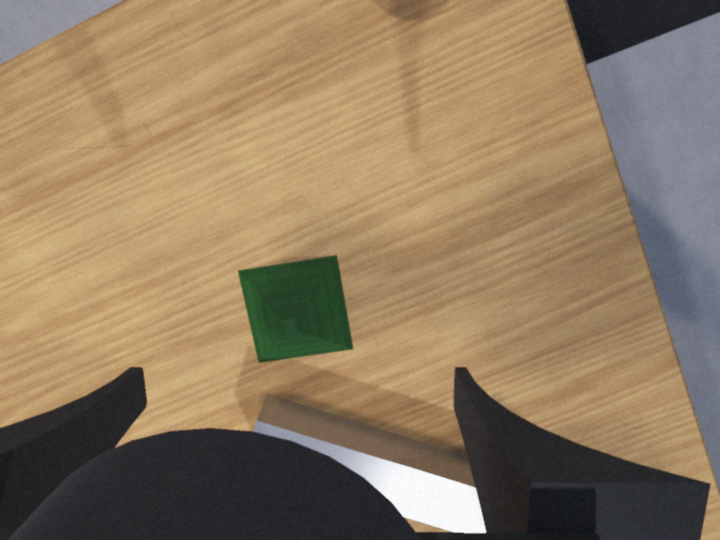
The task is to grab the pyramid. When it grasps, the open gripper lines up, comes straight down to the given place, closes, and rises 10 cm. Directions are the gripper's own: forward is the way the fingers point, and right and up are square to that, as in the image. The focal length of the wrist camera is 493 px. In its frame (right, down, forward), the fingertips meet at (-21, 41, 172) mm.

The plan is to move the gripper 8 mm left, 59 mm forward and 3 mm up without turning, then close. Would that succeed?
No

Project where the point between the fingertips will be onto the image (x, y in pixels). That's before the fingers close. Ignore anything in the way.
(299, 320)

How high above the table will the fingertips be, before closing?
11 mm

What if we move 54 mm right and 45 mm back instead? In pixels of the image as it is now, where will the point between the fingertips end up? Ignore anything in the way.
(481, 466)

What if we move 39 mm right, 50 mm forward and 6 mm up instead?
(400, 320)

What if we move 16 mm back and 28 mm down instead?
(294, 485)

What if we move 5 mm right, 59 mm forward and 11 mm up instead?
(326, 303)

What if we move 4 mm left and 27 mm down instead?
(290, 453)

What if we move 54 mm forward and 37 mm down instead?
(317, 404)

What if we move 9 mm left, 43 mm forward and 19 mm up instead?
(290, 297)

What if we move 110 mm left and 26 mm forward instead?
(36, 355)
